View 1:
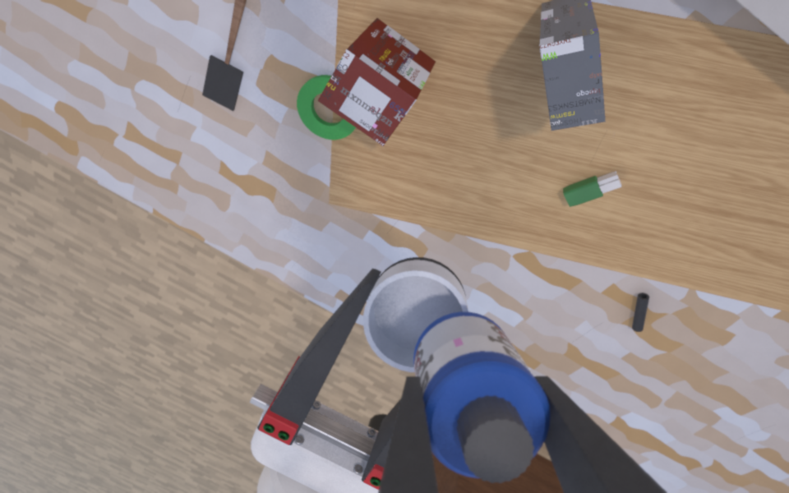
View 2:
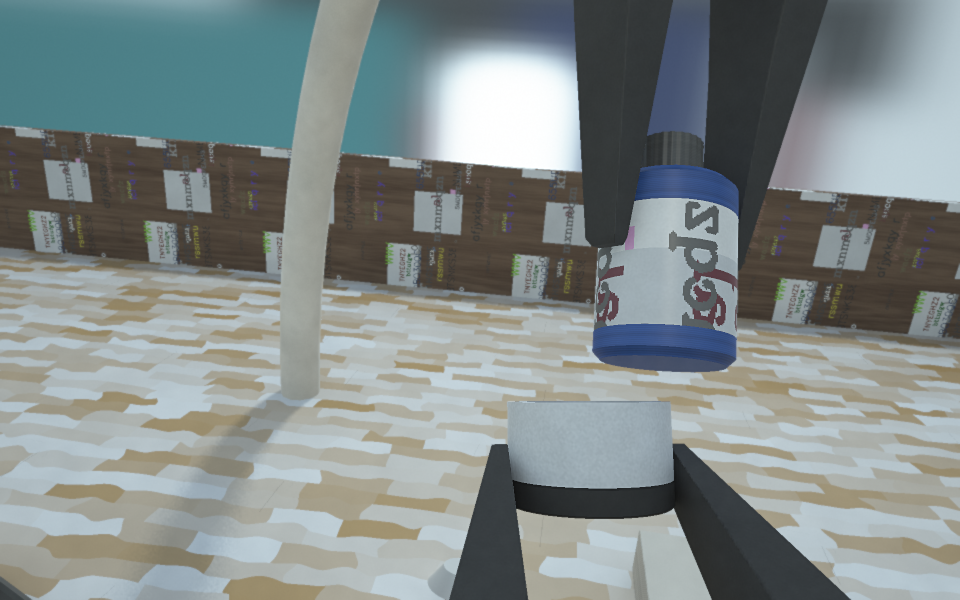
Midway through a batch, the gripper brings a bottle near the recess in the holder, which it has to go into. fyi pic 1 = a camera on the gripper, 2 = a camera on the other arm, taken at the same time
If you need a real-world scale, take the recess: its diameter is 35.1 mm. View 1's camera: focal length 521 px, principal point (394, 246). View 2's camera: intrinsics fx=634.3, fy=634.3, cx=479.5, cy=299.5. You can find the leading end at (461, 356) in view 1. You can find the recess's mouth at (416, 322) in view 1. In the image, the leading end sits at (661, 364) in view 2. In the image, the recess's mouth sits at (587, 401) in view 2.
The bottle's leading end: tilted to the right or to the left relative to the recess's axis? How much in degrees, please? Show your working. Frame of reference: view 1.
Leading end at (461, 356)
50 mm back along its center line: (492, 433)
If it were straight, that would be at (470, 434)
The difference has a component of 21.9 px to the right
At about 3.96 px/mm, that's 21.9 / 3.96 = 5.5 mm
Its tail end leans asin(5.5 / 50) = 6° that way, so its leading end points to the left
So: Left, 6°

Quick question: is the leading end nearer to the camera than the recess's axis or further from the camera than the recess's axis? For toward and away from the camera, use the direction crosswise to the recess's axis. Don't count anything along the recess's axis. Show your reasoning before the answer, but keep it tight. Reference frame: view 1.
View 1: leading end at (461, 356), recess at (416, 322)
View 2: leading end at (661, 364), recess at (587, 401)
Let g be the gap along the axis, d the offset away from view 1's camera, and s the offset to the right in view 1
s ≈ 16.2 mm
In view 1 it looks 9.5 mm out along the axis: 0.33 g + 0.94 d - 0.12 s = 9.5
In view 2 it looks 9.0 mm out along the axis: 1.0 g - 0.01 d + 0.01 s = 9.0
Solving: g = 8.9 mm, d = 9.0 mm
So: Further
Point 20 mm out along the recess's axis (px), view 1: (413, 342)
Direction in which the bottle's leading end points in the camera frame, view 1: [-0.03, -0.19, 0.98]
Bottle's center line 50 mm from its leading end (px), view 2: (668, 173)
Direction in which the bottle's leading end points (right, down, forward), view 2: [-0.09, 0.98, -0.20]
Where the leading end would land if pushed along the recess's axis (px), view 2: (663, 401)
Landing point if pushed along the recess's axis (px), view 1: (460, 346)

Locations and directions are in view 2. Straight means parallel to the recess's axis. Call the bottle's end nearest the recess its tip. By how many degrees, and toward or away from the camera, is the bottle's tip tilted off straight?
4 degrees, toward the camera.

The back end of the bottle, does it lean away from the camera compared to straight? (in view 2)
Yes
